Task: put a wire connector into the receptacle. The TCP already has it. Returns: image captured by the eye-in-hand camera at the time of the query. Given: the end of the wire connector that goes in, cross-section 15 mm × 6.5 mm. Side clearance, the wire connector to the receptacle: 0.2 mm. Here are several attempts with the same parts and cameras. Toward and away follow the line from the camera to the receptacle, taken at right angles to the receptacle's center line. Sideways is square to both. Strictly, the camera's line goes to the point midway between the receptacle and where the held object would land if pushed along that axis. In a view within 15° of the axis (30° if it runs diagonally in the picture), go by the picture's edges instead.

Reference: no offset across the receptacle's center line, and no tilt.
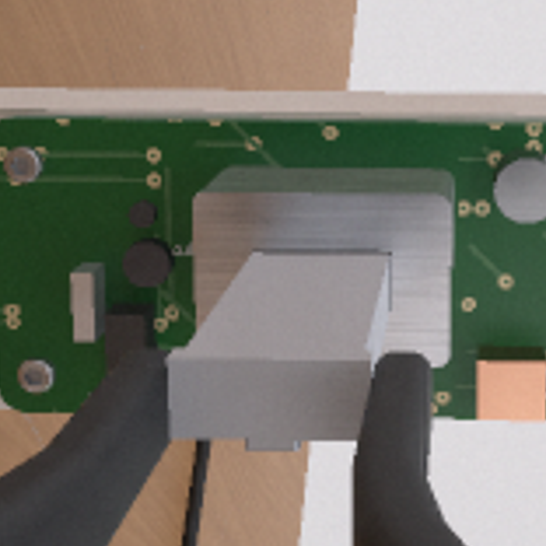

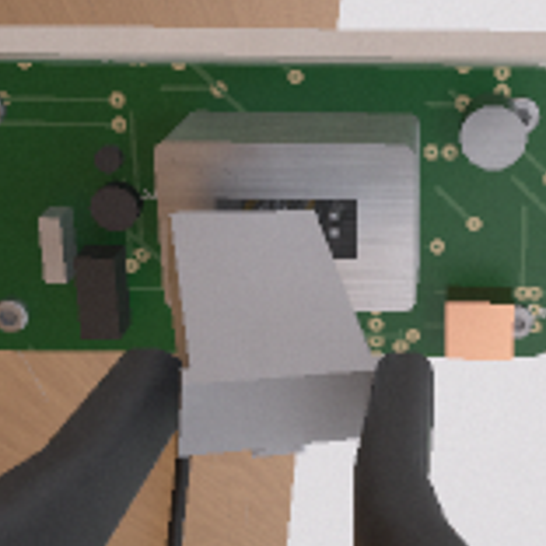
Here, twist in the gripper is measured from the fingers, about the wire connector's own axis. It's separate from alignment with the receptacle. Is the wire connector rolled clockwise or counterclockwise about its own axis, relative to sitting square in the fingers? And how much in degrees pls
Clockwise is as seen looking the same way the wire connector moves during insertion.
clockwise, 9 deg

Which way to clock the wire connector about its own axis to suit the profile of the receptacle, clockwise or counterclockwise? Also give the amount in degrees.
counterclockwise, 7 deg

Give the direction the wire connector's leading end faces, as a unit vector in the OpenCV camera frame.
[-0.32, -0.38, 0.87]

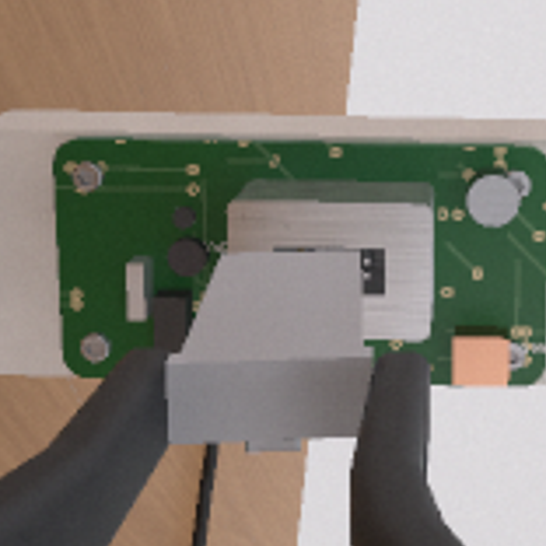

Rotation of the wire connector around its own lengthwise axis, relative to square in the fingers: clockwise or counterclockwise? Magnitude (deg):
0 deg

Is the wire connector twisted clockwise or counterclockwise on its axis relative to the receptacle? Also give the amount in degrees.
0 deg

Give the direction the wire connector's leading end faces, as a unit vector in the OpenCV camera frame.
[-0.11, -0.17, 0.98]

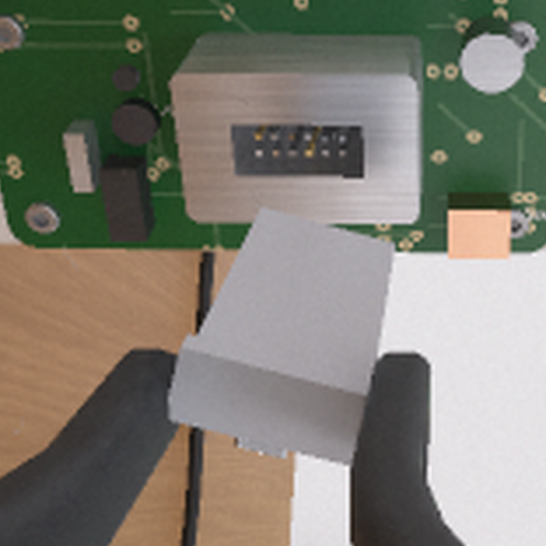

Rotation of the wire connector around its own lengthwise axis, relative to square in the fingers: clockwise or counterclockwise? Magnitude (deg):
clockwise, 16 deg

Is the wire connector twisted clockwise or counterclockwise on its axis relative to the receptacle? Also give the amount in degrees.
clockwise, 16 deg

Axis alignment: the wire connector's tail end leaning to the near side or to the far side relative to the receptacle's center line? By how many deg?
near side, 7 deg

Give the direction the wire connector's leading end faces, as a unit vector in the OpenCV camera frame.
[0.01, -0.31, 0.95]

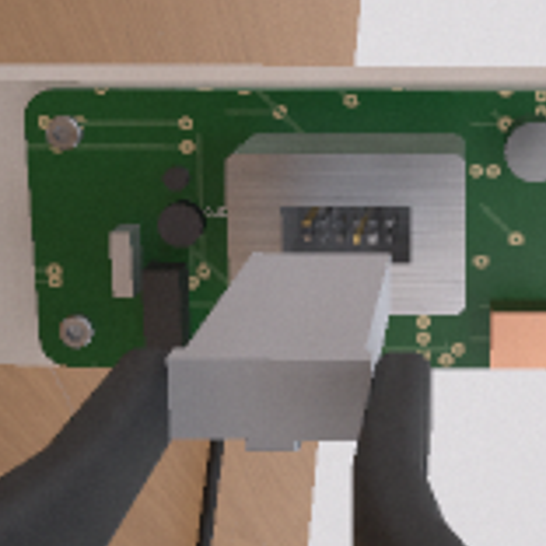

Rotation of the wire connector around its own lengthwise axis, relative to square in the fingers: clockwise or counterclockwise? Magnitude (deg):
0 deg

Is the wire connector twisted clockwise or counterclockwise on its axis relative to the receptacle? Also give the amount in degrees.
0 deg

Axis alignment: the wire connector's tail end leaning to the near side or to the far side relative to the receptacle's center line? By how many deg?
0 deg

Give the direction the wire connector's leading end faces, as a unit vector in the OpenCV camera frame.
[0.01, -0.16, 0.99]

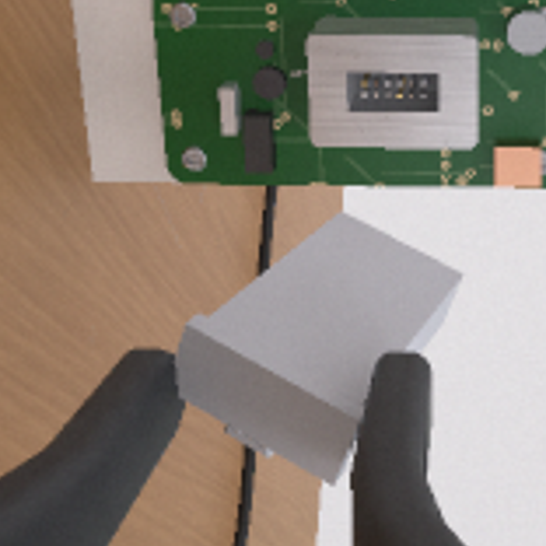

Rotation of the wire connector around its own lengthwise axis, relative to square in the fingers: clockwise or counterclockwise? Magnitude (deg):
clockwise, 21 deg

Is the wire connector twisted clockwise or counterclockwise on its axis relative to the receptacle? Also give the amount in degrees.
clockwise, 20 deg

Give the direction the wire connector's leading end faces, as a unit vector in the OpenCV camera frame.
[0.32, -0.24, 0.92]

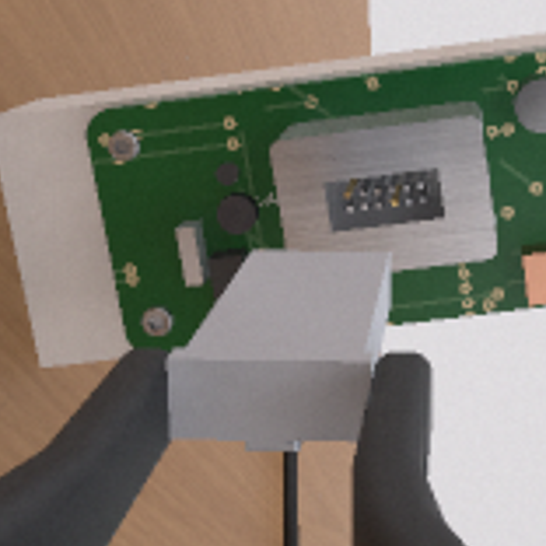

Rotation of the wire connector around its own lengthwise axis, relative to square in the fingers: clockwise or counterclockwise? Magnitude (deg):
0 deg

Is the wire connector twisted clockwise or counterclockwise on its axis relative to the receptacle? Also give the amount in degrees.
clockwise, 8 deg

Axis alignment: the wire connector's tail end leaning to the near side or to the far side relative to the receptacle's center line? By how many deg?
0 deg

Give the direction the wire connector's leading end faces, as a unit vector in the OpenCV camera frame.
[0.01, -0.17, 0.99]

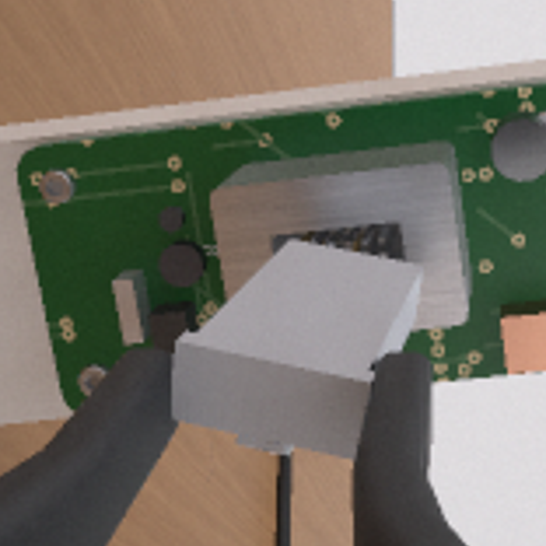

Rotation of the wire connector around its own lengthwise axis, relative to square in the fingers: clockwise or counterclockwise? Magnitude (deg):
clockwise, 8 deg

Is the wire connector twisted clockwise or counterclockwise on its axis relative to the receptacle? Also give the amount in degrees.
clockwise, 16 deg

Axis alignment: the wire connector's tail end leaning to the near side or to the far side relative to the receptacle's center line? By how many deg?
far side, 3 deg

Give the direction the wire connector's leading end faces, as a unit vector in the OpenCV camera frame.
[0.14, -0.17, 0.98]
